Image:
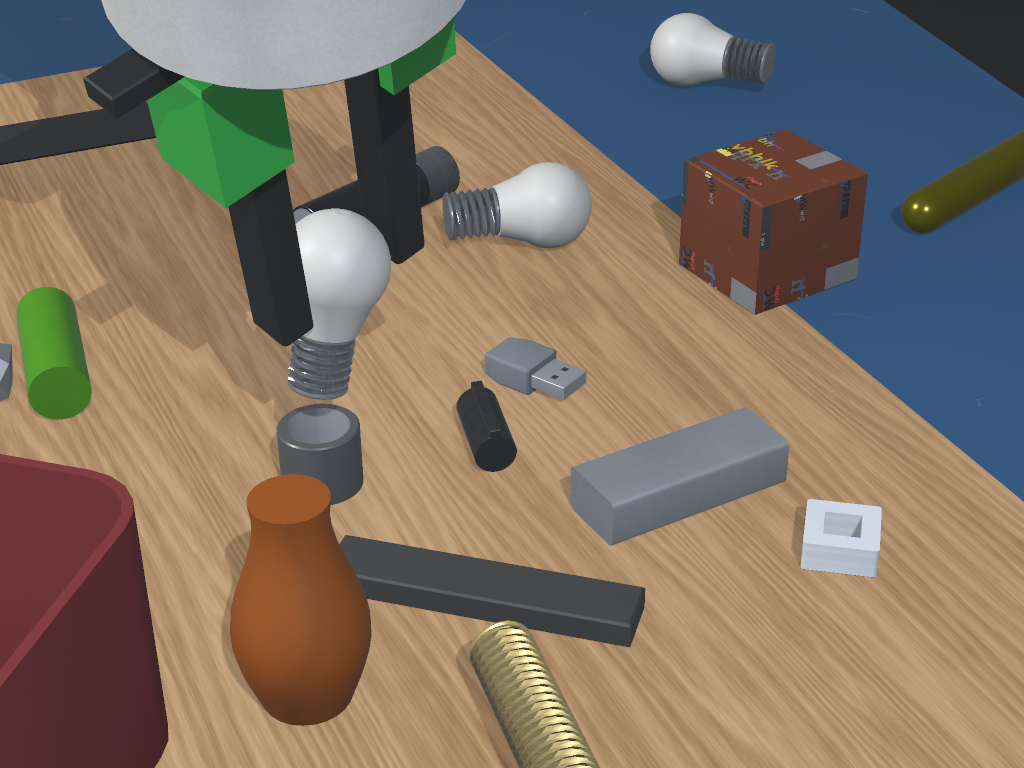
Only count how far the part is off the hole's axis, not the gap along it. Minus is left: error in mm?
0.7 mm
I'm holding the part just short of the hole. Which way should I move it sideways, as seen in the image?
Left.
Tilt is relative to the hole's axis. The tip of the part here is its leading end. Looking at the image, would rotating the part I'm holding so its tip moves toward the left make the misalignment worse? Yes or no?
Yes
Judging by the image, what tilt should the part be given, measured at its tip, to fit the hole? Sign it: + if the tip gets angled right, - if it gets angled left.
11.6°
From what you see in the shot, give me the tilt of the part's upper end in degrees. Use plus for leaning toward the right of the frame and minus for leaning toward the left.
11.6°
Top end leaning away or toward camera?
away
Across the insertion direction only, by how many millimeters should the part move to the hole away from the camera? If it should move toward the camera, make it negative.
+0.9 mm
